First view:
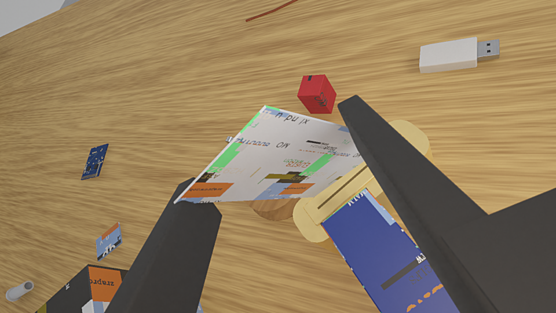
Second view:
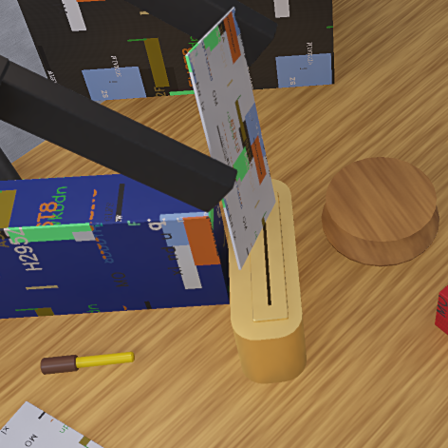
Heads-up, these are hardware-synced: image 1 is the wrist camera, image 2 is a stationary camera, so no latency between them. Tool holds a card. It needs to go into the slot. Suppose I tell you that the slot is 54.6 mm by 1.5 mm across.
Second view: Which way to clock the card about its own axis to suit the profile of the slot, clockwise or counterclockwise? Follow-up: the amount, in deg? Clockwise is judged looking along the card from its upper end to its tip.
counterclockwise, 15°
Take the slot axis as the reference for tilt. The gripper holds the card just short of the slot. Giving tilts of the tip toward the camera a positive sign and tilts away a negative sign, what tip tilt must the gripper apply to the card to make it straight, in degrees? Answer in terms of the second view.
-23°
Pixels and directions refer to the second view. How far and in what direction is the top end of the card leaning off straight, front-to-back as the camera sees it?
23° away from the camera
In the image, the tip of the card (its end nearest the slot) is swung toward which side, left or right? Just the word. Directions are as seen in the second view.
right
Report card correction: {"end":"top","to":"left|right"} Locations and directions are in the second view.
{"end":"top","to":"right"}
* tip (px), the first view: [350, 170]
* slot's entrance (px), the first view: [354, 176]
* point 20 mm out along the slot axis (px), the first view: [343, 162]
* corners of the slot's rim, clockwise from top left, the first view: [318, 206], [391, 143], [393, 144], [319, 208]
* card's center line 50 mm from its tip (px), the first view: [286, 166]
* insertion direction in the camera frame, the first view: [0.47, 0.40, 0.78]
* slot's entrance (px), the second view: [266, 252]
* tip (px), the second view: [258, 233]
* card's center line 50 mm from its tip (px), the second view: [233, 122]
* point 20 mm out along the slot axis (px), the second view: [261, 222]
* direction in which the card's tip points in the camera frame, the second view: [0.14, 0.84, 0.52]
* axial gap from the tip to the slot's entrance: 13 mm
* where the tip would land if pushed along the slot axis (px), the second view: [261, 252]
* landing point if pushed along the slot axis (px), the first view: [357, 178]
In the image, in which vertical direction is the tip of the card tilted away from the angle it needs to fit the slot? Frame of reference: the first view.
Up
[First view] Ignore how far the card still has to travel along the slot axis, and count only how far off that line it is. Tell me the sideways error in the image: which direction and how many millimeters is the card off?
Right, 1 mm
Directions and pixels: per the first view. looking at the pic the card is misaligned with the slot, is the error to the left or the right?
to the right
